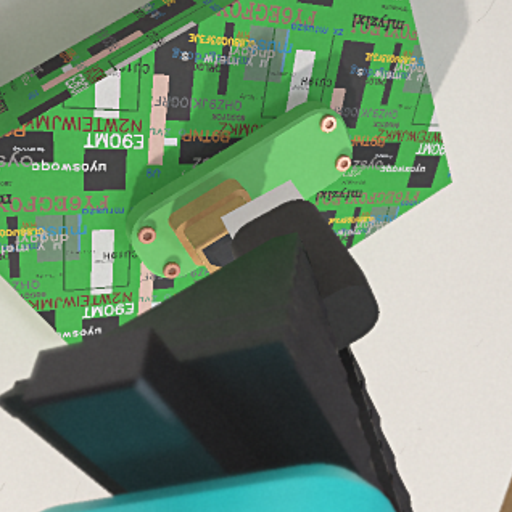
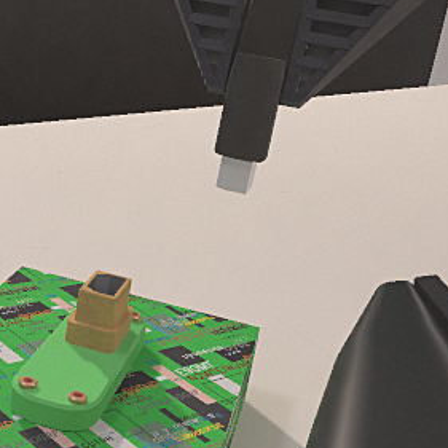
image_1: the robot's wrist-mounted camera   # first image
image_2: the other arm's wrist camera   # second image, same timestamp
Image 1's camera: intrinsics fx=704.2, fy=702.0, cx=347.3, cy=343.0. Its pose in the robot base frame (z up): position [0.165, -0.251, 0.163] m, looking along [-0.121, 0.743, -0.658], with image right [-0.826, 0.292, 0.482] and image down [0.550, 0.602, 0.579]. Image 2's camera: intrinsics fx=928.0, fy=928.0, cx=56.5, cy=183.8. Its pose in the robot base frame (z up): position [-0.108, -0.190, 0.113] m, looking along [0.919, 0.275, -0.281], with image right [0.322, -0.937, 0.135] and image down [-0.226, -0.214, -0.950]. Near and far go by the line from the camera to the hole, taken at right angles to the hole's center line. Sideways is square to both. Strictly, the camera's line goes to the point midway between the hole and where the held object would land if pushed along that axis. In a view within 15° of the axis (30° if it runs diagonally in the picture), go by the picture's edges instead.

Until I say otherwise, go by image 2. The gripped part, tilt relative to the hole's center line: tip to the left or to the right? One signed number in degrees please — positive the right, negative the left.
-1
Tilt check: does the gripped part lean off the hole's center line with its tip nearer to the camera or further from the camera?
nearer
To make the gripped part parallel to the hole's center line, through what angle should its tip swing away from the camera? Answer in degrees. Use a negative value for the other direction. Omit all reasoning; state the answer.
6
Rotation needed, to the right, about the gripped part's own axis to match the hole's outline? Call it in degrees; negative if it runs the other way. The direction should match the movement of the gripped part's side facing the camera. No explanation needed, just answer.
0
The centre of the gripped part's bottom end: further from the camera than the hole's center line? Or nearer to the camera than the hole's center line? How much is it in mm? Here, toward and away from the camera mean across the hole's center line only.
10 mm nearer
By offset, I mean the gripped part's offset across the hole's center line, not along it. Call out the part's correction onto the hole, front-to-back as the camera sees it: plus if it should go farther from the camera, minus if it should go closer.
+10 mm
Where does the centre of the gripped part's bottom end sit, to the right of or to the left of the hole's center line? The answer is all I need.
right
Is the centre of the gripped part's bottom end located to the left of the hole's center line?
no
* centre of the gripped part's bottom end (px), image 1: (263, 213)
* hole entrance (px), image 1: (234, 245)
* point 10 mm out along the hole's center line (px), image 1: (248, 264)
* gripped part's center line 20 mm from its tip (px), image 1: (297, 268)
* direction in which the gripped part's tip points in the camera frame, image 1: [-0.39, -0.63, 0.67]
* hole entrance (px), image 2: (106, 283)
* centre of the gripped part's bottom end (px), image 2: (233, 187)
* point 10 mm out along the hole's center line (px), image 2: (111, 253)
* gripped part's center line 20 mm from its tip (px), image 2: (248, 117)
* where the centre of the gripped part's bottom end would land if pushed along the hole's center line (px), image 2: (207, 316)
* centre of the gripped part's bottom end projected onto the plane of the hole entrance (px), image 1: (196, 138)
